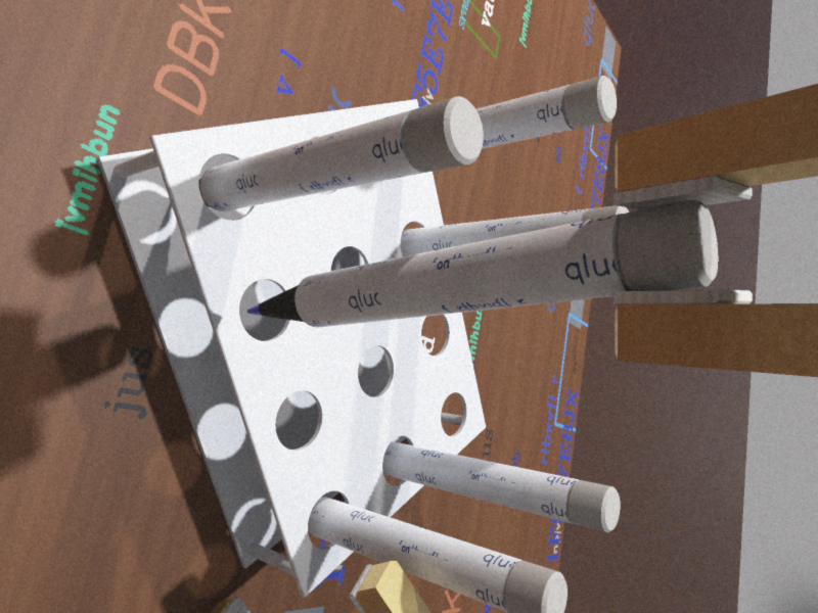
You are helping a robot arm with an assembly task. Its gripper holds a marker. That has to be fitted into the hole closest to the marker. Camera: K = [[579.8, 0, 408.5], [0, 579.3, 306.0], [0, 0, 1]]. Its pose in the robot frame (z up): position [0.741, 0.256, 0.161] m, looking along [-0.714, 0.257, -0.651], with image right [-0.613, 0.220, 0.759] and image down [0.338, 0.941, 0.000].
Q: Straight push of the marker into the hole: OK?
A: No. Tilt the marker's rear end 5° toward the bottom of the picture, pivoting on its leading end. Shift the marker 14.8 mm away from the viewer. Then slide it straight in.
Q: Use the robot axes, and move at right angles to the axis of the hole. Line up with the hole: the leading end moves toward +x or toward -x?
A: -x
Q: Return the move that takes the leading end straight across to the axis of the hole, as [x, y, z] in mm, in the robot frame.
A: [-14.1, 4.8, 0.0]
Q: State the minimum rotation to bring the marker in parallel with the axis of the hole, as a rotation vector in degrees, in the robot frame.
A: [-5, 2, 0]
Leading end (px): (249, 311)
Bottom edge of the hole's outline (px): (266, 341)
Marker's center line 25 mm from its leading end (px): (299, 303)
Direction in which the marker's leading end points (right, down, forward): [-0.76, 0.09, 0.65]
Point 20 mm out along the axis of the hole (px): (303, 310)
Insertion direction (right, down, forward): [-0.76, 0.00, 0.65]
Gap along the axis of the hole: 11.6 mm
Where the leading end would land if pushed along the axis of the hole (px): (228, 311)
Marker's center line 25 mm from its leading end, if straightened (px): (300, 311)
